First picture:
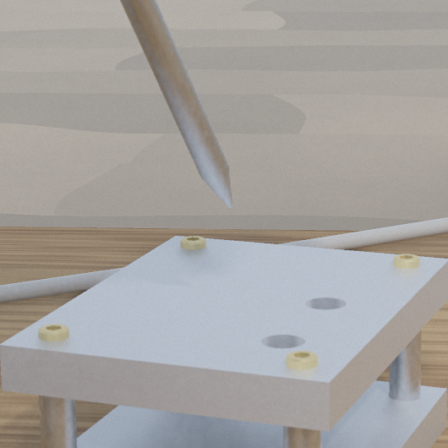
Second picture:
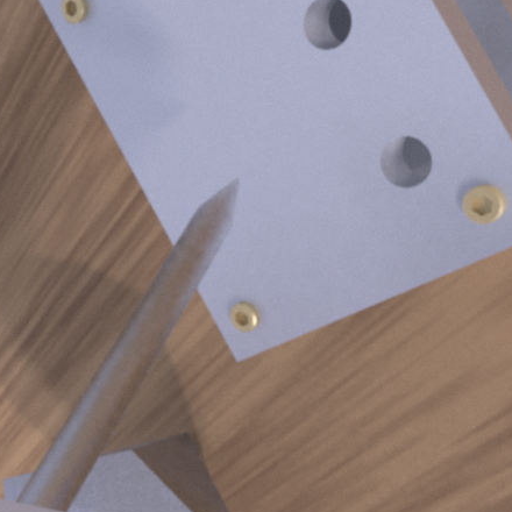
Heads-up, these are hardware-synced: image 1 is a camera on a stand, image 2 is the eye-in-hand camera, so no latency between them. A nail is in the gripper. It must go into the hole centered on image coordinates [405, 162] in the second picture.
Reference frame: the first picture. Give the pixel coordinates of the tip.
(230, 206)

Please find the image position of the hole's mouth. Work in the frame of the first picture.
(283, 341)

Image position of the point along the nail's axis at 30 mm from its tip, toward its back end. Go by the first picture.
(149, 25)

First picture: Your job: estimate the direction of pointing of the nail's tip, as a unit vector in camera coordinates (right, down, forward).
[0.35, 0.75, 0.56]

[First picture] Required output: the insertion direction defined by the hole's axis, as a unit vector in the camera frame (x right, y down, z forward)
[0.02, 0.96, 0.28]

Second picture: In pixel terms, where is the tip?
(237, 180)

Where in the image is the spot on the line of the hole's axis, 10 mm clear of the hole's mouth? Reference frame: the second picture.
(369, 181)

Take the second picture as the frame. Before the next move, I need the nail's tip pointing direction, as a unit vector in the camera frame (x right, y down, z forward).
[0.47, -0.72, 0.50]

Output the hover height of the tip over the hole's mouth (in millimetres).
16.4 mm

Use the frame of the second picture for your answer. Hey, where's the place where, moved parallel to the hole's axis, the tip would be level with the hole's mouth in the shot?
(307, 151)

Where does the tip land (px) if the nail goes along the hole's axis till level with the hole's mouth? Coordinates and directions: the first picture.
(232, 319)

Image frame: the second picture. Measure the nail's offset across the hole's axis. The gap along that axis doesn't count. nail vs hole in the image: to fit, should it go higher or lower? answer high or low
low

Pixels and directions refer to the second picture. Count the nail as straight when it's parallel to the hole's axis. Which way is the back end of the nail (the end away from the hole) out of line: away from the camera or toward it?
Away from the camera

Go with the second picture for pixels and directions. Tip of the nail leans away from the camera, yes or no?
No

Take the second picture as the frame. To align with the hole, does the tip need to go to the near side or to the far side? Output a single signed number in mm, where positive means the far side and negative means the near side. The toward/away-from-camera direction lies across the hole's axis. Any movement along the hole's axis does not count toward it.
-10.7

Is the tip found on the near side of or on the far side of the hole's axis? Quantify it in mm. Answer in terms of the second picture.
Far side, 10.7 mm

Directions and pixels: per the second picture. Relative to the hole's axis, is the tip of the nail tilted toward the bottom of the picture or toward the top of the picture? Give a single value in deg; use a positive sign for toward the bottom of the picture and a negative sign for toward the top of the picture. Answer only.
-27

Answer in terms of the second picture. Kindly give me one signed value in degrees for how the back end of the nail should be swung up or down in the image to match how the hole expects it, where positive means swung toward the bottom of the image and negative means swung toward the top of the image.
-27°

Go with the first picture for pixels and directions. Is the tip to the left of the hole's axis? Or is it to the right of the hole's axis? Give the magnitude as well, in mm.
Left, 6.9 mm
